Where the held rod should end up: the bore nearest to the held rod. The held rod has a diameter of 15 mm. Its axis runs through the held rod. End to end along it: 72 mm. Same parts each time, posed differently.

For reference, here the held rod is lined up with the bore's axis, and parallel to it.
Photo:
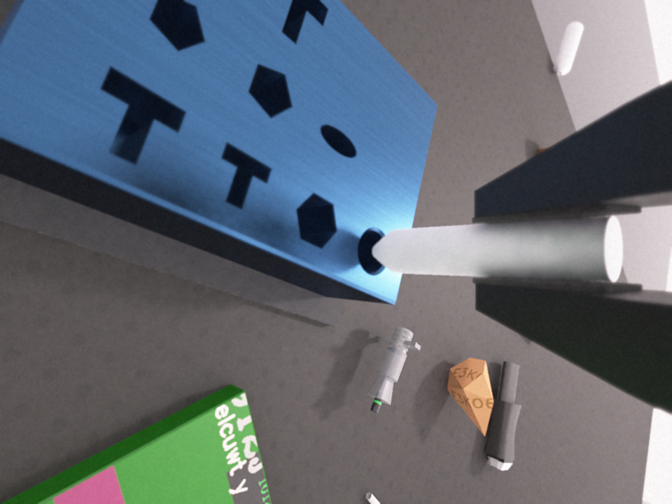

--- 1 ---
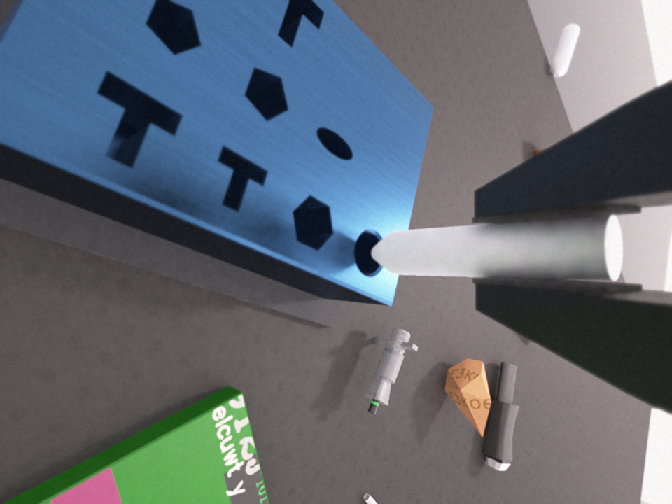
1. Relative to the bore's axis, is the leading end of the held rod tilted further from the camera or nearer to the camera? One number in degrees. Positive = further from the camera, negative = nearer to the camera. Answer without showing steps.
0

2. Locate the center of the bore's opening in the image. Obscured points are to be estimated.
(370, 253)

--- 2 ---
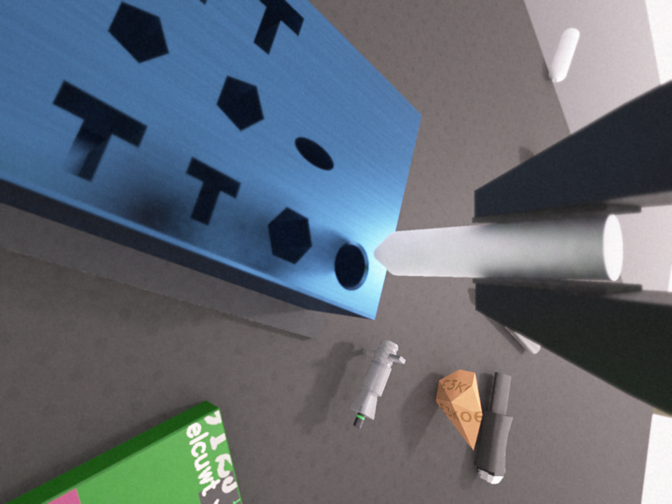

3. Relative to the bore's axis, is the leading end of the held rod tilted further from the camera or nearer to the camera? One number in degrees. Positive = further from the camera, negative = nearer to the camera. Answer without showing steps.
1

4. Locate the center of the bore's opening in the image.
(352, 265)

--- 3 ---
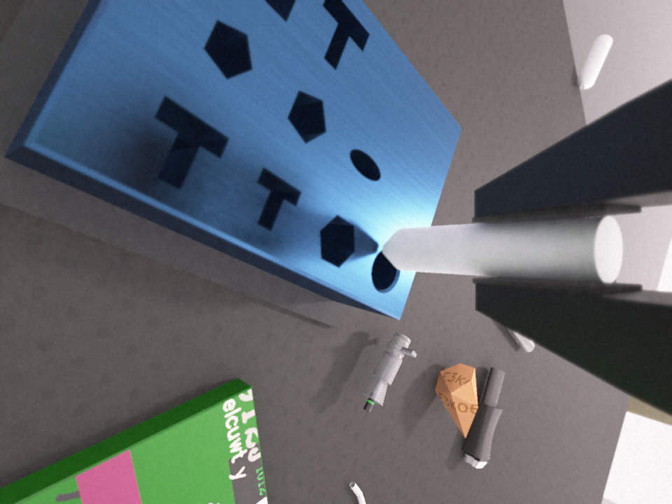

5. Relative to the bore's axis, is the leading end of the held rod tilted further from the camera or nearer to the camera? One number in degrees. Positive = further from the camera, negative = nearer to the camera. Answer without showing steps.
8

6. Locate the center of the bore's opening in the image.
(386, 270)
